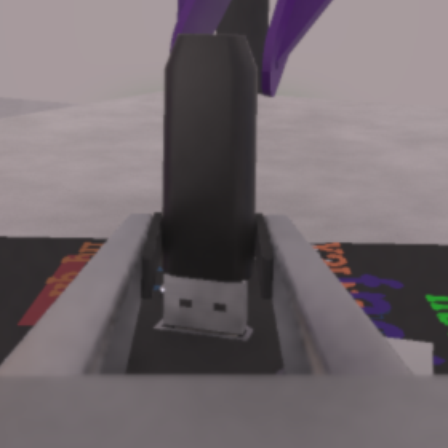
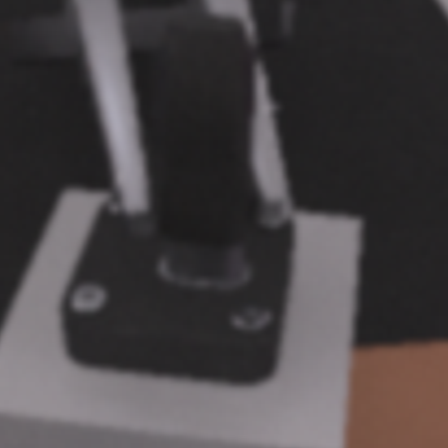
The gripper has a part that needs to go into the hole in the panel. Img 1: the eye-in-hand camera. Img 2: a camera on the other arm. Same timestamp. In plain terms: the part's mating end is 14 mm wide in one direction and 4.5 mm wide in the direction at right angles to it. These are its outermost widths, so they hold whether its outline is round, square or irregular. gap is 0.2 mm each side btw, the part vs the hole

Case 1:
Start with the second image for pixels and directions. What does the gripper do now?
It's lined up and straight, so slide it straight in.

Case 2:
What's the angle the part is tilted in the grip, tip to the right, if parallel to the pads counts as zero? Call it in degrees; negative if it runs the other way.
0
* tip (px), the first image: (206, 325)
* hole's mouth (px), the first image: (205, 326)
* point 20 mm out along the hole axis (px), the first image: (207, 209)
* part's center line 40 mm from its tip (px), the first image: (210, 92)
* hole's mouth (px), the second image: (204, 272)
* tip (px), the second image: (203, 272)
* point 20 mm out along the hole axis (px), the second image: (204, 182)
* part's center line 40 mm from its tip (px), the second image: (205, 77)
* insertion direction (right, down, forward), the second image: [-0.07, 0.72, 0.69]
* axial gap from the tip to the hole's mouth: 0.2 mm
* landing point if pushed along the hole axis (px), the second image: (203, 272)
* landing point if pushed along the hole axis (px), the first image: (206, 326)
